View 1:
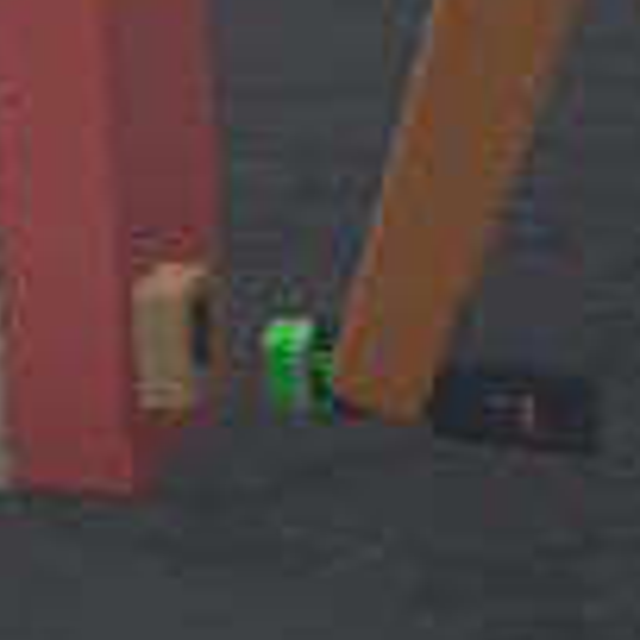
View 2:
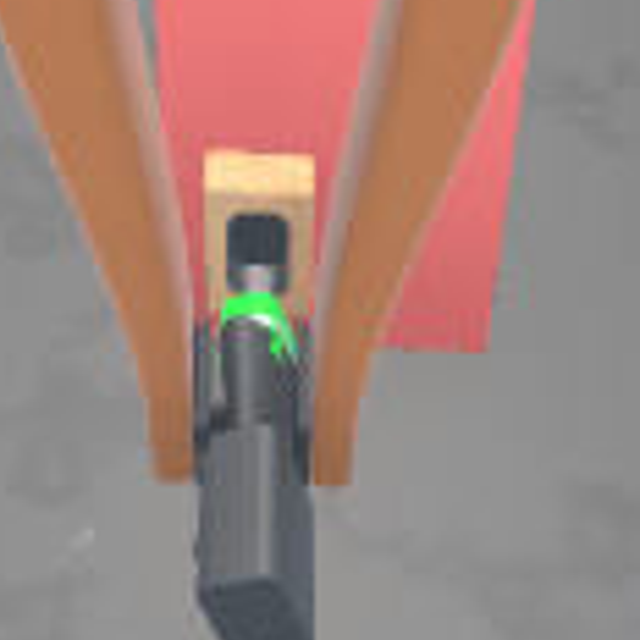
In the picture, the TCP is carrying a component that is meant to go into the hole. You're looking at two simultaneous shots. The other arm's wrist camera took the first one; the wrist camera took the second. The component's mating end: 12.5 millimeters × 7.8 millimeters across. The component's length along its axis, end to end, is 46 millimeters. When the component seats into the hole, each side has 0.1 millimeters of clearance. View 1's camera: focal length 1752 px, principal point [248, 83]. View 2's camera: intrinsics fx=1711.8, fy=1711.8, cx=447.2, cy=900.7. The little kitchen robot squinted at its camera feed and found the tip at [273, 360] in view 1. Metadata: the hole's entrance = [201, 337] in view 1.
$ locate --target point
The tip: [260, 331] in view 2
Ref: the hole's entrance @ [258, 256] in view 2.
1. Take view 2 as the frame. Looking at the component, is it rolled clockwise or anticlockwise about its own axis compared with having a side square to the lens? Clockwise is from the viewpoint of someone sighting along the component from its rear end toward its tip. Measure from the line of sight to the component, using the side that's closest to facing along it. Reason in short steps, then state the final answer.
Across its tip, its midline runs from [232, 338] to [289, 325]
Square to the camera, that would run from [230, 330] to [290, 333]
So it's rolled about 20° anticlockwise
So: anticlockwise
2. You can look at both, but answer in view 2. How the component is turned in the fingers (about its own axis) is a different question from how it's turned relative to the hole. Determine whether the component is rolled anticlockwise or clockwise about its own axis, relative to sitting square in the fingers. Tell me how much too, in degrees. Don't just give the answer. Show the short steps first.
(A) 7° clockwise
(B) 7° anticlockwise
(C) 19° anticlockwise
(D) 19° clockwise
Across its tip, its midline runs from [232, 338] to [289, 325]
Square in the fingers, that would run from [230, 330] to [290, 333]
So it's rolled about 19° anticlockwise
So: C
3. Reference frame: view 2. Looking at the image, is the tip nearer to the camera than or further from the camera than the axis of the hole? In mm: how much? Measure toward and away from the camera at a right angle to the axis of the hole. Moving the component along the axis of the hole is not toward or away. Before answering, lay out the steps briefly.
View 2: tip at [260, 331], hole at [258, 256]
View 1: tip at [273, 360], hole at [201, 337]
Let g be the gap along the axis, d the offset away from view 2's camera, and s the offset to the right in view 2
s ≈ 0.4 mm
In view 2 it looks 8.7 mm out along the axis: 0.59 g + 0.81 d = 8.7
In view 1 it looks 10.5 mm out along the axis: 0.94 g + 0.11 d + 0.31 s = 10.5
Solving: g = 10.7 mm, d = 3.0 mm
So: 3.0 mm further
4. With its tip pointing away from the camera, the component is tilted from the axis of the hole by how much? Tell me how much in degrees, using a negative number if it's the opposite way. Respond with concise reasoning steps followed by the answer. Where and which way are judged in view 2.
If it were straight, the component would be seen about 39° from end-on
It's seen about 42° from end-on
Its rear end leans 42 - 39 = 3° further from the camera, so its tip points nearer to the camera
So: -3
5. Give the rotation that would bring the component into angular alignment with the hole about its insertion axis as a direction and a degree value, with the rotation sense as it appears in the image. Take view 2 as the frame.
clockwise 19 deg
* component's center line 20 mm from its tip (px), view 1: [408, 376]
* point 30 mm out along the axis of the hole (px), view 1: [402, 348]
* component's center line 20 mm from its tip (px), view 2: [259, 450]
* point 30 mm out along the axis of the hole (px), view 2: [256, 419]
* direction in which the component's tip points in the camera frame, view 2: [-0.05, -0.87, 0.50]
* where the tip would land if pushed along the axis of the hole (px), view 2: [261, 276]
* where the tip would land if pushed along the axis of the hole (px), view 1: [203, 356]
